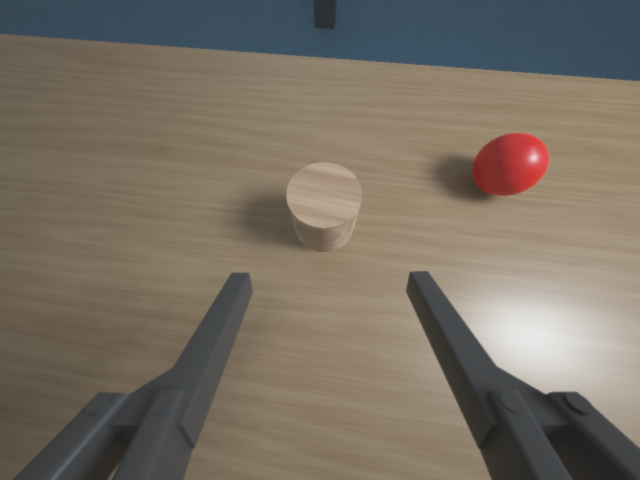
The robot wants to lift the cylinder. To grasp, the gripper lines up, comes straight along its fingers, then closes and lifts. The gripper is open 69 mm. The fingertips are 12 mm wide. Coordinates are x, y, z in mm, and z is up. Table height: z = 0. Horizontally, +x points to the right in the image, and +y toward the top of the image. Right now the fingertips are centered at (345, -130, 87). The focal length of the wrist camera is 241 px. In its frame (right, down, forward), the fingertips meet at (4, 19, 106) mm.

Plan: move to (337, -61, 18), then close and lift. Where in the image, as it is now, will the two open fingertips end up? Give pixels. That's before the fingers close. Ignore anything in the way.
(274, 214) and (359, 213)

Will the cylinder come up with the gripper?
Yes.
